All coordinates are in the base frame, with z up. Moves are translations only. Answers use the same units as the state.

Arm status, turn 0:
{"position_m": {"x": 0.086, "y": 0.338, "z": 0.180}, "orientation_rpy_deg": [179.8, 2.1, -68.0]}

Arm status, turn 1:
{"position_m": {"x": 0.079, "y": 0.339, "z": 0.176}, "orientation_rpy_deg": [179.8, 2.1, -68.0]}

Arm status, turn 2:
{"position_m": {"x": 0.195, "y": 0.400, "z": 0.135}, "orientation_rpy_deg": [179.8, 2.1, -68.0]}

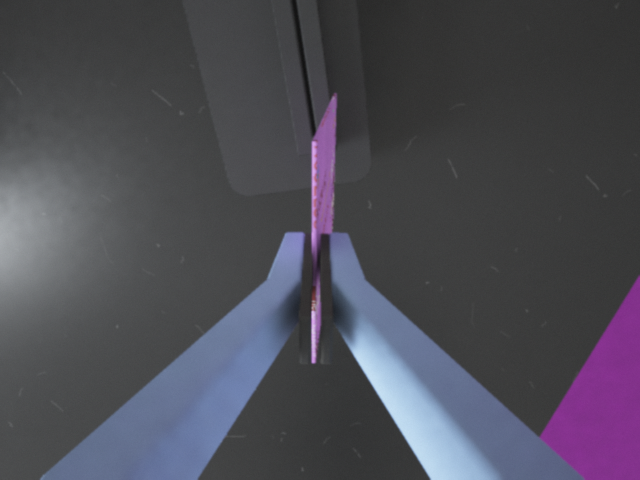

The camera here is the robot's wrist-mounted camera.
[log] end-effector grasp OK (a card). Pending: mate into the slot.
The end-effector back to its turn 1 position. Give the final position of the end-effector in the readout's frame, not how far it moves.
{"x": 0.079, "y": 0.339, "z": 0.176}
